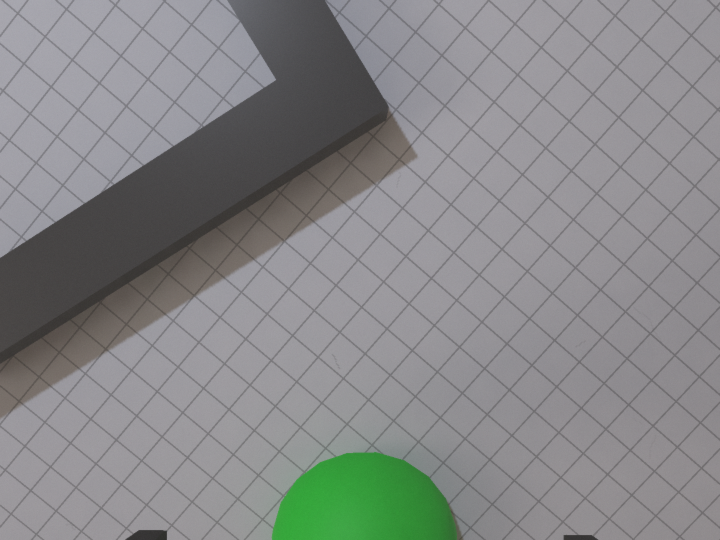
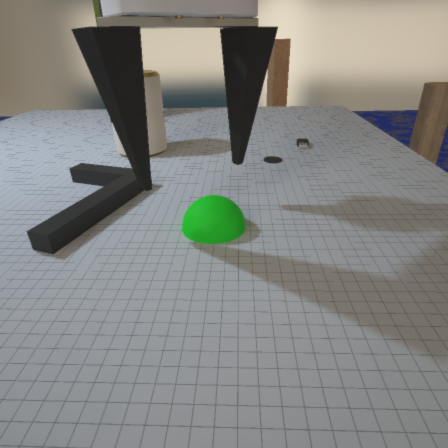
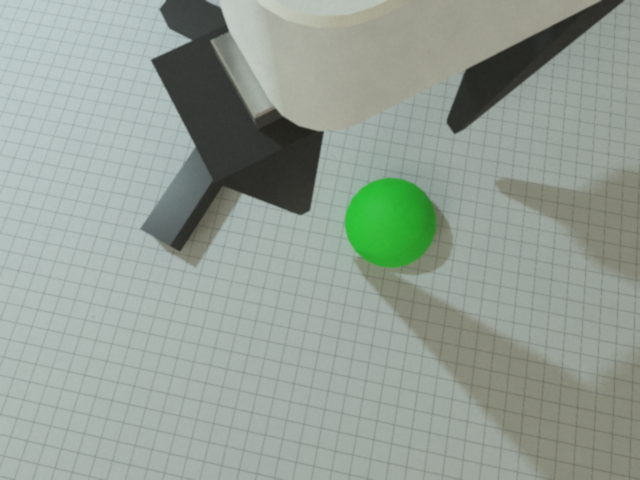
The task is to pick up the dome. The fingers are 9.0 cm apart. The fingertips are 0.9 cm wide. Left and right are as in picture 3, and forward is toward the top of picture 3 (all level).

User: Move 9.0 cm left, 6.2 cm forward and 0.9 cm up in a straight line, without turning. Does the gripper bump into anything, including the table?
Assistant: No.
